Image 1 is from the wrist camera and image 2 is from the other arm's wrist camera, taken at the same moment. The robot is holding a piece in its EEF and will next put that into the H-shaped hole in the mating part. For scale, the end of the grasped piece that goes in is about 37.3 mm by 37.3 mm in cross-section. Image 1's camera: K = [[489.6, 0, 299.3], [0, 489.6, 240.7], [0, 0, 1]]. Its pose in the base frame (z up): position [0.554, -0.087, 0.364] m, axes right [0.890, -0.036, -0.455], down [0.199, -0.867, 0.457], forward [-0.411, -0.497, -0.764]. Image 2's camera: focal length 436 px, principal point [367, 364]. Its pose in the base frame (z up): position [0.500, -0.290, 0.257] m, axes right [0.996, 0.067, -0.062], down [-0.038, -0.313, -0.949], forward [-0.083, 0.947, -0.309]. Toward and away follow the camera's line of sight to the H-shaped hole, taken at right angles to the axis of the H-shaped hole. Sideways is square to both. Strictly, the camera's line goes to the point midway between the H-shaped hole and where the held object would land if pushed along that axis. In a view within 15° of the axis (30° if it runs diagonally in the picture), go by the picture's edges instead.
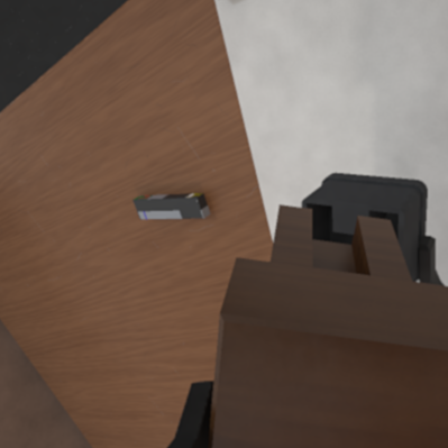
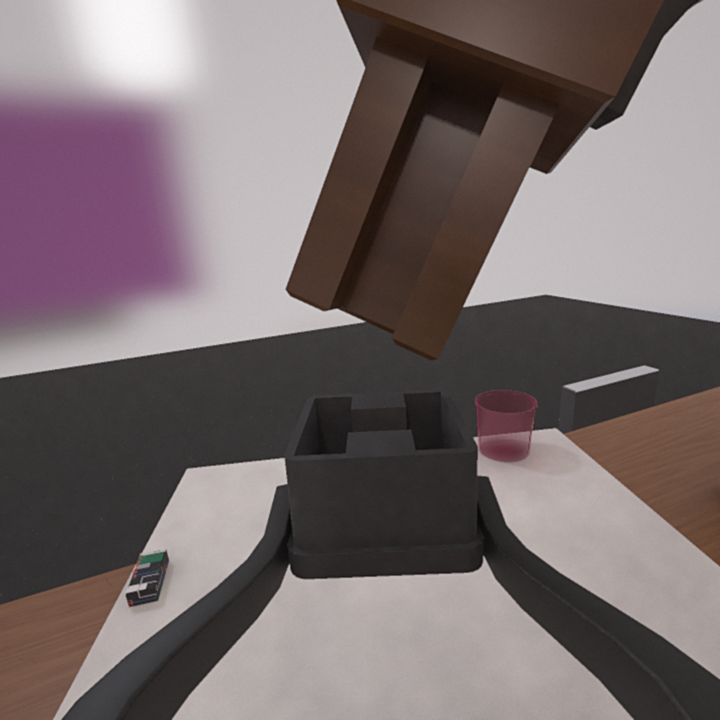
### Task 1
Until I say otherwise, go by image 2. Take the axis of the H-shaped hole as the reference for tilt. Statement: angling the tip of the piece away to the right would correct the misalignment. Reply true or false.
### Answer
true

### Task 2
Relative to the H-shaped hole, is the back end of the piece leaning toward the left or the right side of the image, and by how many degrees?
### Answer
Toward the right side, 26 degrees

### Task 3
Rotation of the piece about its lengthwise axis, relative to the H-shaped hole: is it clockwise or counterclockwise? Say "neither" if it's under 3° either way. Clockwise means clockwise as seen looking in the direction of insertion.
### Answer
clockwise

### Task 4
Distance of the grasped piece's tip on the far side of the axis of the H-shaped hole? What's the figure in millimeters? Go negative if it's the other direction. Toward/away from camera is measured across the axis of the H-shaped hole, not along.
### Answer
8.5

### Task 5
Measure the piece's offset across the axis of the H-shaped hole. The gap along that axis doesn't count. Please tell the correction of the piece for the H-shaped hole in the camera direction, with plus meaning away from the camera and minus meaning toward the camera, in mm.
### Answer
-8.5 mm

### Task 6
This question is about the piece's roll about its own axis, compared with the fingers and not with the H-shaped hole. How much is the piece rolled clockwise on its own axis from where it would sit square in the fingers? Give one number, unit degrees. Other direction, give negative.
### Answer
12

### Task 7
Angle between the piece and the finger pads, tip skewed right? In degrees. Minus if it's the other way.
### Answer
0

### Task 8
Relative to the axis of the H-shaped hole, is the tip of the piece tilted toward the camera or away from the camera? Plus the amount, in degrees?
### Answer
0°

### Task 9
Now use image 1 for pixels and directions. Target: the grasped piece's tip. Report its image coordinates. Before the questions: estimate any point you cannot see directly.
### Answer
[325, 259]

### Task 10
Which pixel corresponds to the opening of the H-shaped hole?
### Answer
[351, 252]

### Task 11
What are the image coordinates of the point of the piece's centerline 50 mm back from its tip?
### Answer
[330, 350]

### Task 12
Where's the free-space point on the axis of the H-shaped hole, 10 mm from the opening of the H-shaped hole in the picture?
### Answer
[341, 263]

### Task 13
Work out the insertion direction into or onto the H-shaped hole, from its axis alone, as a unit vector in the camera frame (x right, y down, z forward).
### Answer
[0.45, -0.41, 0.79]

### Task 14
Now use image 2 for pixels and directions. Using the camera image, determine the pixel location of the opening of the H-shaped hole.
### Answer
[378, 418]

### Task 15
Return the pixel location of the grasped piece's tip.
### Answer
[373, 321]

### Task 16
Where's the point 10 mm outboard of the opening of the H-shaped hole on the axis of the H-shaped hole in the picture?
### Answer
[377, 381]

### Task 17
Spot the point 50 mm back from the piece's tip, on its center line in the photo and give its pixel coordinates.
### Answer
[457, 124]

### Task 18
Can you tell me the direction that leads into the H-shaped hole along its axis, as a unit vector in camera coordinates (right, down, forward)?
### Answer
[0.05, 0.96, 0.26]

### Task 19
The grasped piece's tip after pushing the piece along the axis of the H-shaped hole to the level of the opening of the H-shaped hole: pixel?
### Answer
[378, 407]

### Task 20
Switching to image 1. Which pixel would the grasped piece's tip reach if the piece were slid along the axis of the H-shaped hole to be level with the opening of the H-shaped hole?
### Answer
[350, 232]

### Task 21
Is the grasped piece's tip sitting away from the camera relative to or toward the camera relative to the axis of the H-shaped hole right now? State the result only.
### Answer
toward

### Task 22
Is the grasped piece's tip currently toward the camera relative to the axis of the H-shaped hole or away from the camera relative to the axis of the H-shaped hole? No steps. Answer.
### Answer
toward
